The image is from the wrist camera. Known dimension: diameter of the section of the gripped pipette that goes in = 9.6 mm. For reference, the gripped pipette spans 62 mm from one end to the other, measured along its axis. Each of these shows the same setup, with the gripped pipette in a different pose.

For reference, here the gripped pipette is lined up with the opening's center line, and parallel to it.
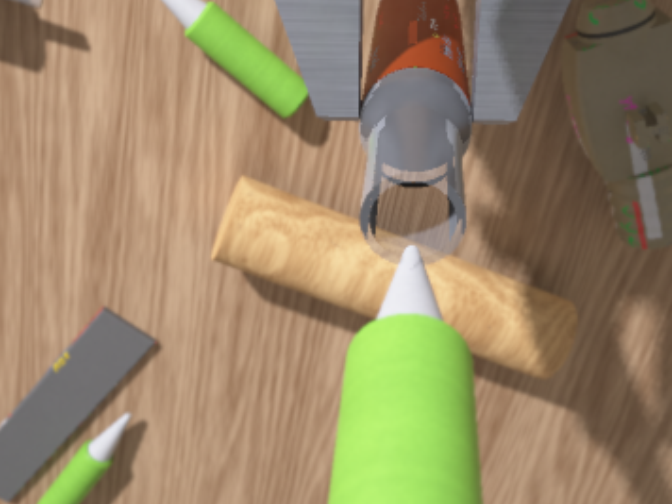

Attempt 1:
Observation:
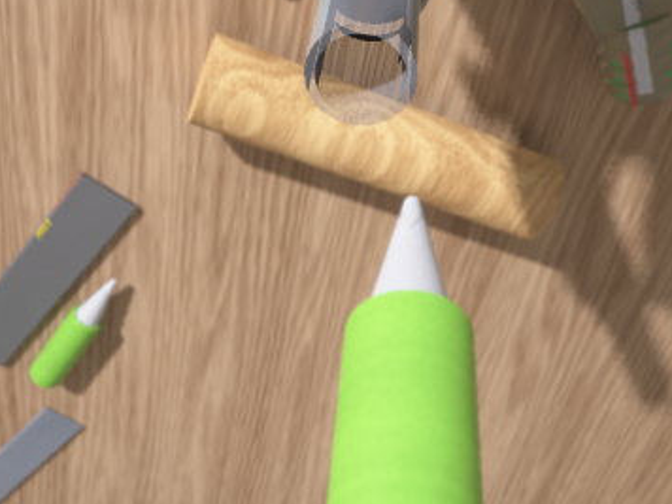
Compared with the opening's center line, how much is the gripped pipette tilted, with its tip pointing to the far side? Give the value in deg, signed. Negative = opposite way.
0
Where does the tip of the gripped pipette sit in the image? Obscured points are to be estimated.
(412, 202)
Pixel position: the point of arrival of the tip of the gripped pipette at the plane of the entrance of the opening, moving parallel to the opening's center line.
(414, 147)
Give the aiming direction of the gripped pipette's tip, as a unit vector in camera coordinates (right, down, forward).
[0.09, -0.63, 0.77]

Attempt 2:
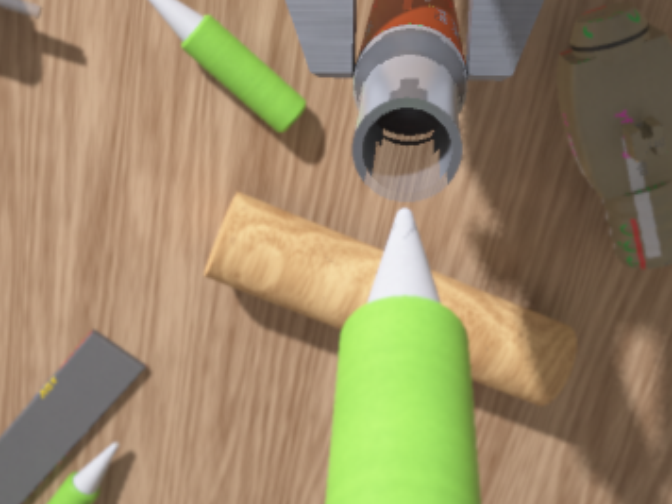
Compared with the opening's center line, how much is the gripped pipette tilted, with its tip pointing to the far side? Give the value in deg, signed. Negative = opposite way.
-11
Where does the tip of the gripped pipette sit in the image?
(404, 215)
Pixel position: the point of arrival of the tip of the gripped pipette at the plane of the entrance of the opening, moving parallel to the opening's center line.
(406, 186)
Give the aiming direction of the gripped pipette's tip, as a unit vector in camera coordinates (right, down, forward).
[0.07, -0.60, 0.80]

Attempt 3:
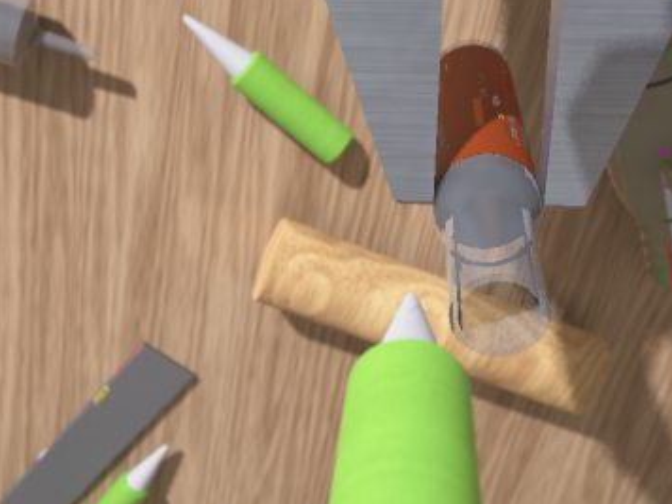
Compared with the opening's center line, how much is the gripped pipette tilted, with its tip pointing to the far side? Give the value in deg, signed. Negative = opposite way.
8
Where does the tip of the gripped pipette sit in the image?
(411, 300)
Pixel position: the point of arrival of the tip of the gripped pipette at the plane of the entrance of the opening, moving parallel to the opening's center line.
(412, 263)
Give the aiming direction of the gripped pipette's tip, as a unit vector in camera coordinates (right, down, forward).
[0.10, -0.38, 0.92]

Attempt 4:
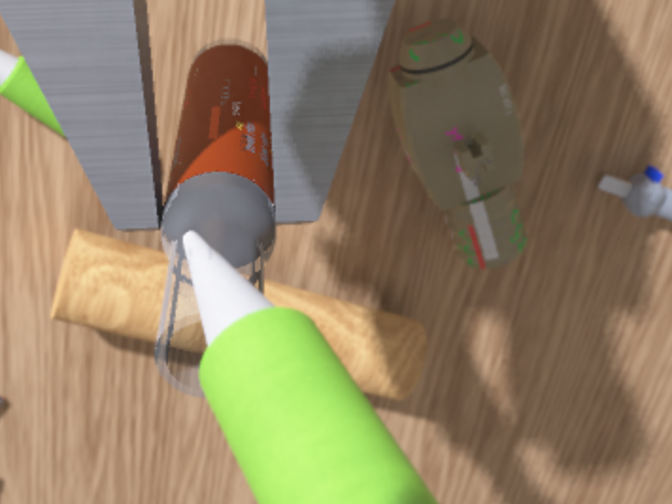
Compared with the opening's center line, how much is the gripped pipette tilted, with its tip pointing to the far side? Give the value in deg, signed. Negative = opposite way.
-1
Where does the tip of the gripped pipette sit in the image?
(190, 237)
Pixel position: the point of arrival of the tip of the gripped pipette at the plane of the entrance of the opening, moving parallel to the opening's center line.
(190, 235)
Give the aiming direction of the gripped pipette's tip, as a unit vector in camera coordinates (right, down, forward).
[-0.42, -0.54, 0.73]

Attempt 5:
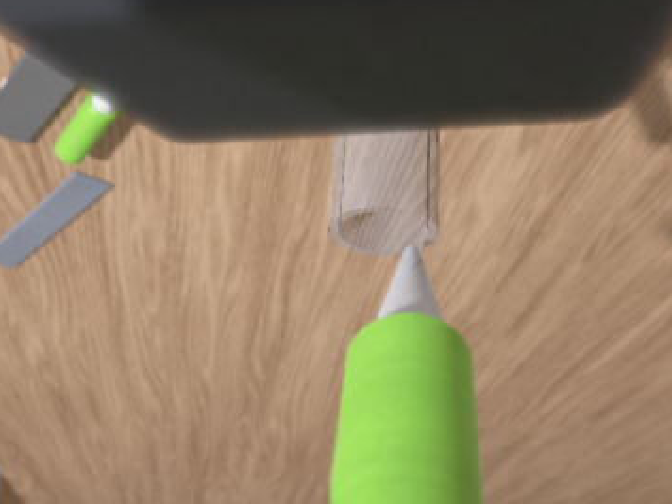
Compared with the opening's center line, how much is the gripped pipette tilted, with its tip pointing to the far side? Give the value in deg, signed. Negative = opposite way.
34
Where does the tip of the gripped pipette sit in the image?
(411, 252)
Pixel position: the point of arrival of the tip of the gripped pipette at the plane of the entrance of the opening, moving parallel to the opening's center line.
(412, 227)
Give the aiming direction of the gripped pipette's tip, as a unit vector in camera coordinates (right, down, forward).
[0.09, -0.51, 0.86]

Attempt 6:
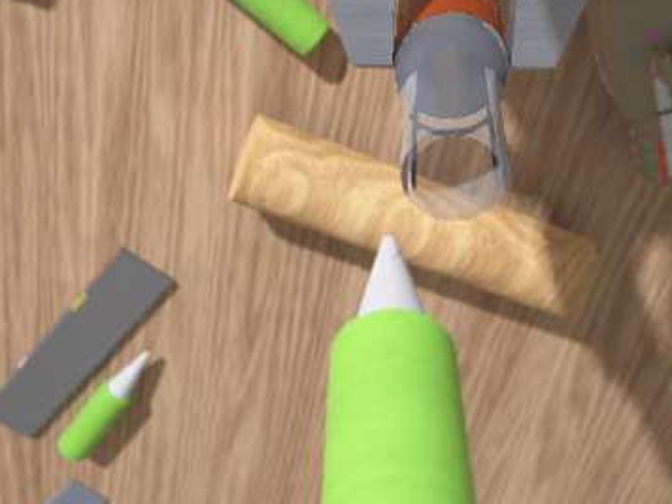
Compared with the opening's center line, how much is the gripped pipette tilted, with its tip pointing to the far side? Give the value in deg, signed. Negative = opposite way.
3
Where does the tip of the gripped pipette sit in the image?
(389, 242)
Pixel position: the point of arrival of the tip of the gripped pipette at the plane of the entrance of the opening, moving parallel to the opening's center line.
(392, 198)
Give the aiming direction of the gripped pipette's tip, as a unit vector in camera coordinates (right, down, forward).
[0.04, -0.53, 0.85]
